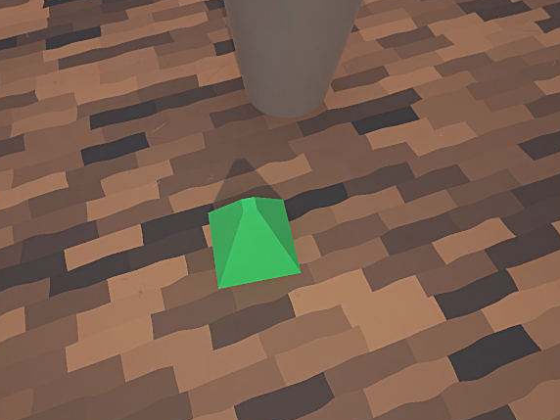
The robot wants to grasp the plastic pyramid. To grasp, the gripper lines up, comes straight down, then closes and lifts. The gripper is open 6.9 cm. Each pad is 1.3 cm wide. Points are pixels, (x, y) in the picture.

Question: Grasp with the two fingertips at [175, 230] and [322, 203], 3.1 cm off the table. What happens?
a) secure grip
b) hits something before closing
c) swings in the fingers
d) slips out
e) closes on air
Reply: a
